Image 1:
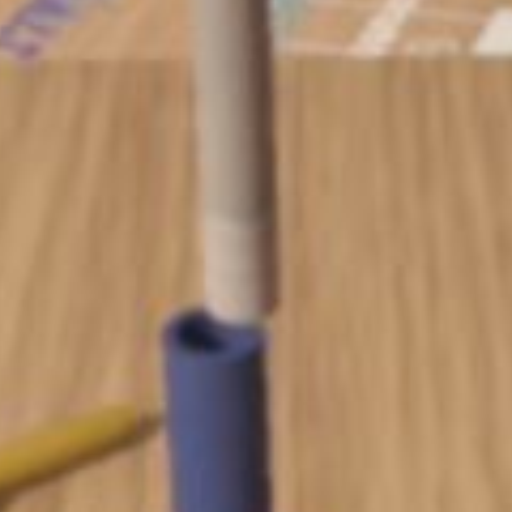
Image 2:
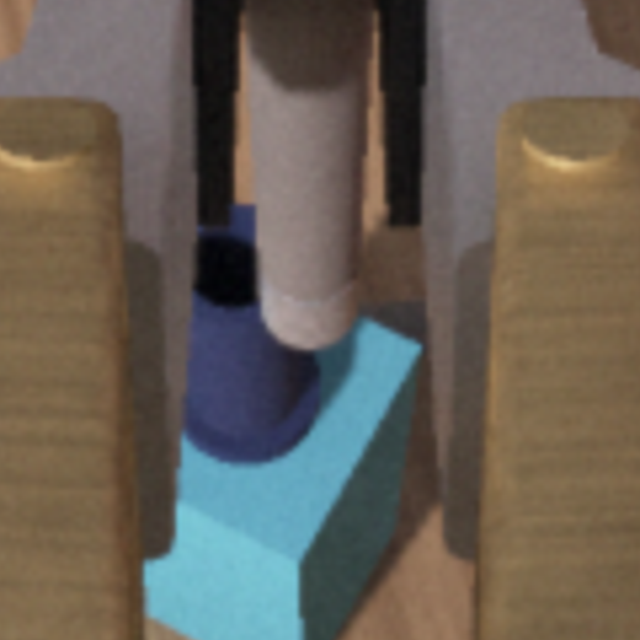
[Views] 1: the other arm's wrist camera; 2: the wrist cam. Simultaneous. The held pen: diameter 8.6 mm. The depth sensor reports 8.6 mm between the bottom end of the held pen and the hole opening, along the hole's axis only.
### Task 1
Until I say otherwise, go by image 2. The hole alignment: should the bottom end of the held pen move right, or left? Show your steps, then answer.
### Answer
Bottom at (309, 307), hole at (234, 263)
Gap along the axis ≈ 8.6 mm
Pushed straight in, it lands at (309, 336)
Its miss has a component of 71.8 px right
Scale that way ≈ 10.84 px/mm
Offset = 71.8 / 10.84 = 6.6 mm
Answer: Left
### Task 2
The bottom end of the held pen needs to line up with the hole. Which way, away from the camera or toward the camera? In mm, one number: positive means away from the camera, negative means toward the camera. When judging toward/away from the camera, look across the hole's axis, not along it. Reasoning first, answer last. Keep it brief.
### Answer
Image 2: bottom at (309, 307), hole at (234, 263)
Image 1: bottom at (244, 309), hole at (213, 331)
Let g be the gap along the axis, d the offset away from image 2's camera, and s the offset to the right in image 2
s ≈ 6.6 mm
In image 2 it looks -4.5 mm out along the axis: 0.34 g + 0.94 d - 0.04 s = -4.5
In image 1 it looks 2.3 mm out along the axis: 0.85 g + 0.5 d - 0.18 s = 2.3
Solving: g = 8.6 mm, d = -7.6 mm
Answer: 7.6
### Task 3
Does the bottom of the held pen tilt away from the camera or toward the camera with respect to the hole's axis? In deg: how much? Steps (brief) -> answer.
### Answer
Bottom at (309, 307)
50 mm back along its center line: (309, 77)
If it were straight, that would be at (309, 78)
The difference has a component of 0.7 px away from the camera
At about 12.88 px/mm, that's 0.7 / 12.88 = 0.1 mm
Its back end leans asin(0.1 / 50) = 0° that way
Answer: 0°
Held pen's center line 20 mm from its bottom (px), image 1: (237, 154)
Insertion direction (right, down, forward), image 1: [0.02, 0.92, 0.40]
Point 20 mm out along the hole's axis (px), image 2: (227, 185)
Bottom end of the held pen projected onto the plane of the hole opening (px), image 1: (247, 373)
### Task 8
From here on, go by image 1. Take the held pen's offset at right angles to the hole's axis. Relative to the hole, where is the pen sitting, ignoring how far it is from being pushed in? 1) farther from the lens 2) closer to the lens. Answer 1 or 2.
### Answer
2
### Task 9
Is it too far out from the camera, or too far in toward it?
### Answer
Too far in toward the camera, 9.4 mm.
